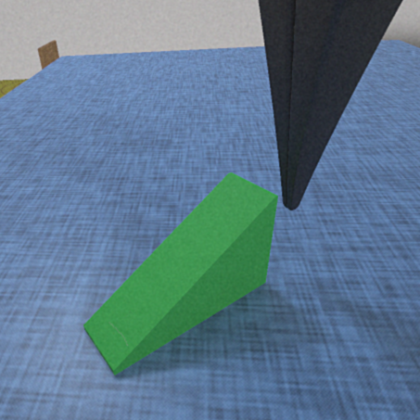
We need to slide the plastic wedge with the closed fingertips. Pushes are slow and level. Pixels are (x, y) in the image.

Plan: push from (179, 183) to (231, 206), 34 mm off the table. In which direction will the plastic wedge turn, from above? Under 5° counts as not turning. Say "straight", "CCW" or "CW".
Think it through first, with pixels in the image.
In the image, it goes mostly right.
The center of mass is at (200, 266). Projected to the push's height, it's at (200, 235).
The push's line passes above the center of mass.
Pushing right, above the center of mass, turns it clockwise.
Answer: CW
